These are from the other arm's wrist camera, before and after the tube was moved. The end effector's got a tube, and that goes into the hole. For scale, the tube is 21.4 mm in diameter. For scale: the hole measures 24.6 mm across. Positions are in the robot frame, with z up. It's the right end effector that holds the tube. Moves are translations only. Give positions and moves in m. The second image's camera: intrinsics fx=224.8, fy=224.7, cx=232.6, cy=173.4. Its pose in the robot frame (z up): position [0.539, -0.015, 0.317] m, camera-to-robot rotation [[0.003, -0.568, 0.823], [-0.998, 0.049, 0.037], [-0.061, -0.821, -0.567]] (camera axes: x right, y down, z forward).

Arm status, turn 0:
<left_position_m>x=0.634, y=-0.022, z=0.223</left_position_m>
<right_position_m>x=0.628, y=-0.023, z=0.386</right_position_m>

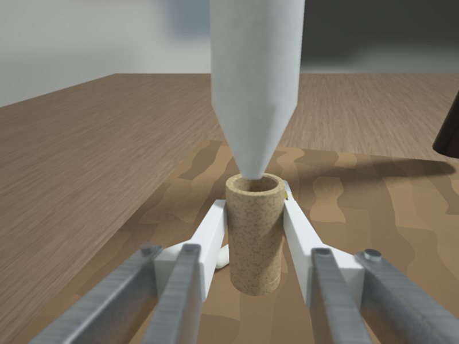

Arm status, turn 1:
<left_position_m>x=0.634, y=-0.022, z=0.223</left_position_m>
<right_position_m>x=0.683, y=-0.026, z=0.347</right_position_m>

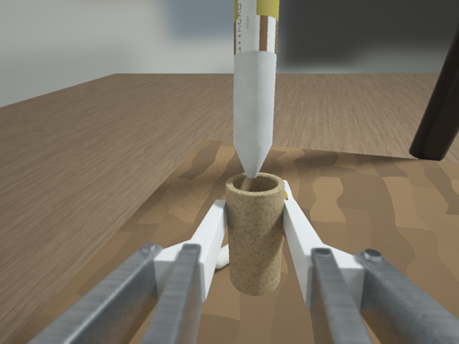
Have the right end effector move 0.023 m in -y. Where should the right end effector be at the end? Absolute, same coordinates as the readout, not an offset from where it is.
x=0.683, y=-0.049, z=0.347
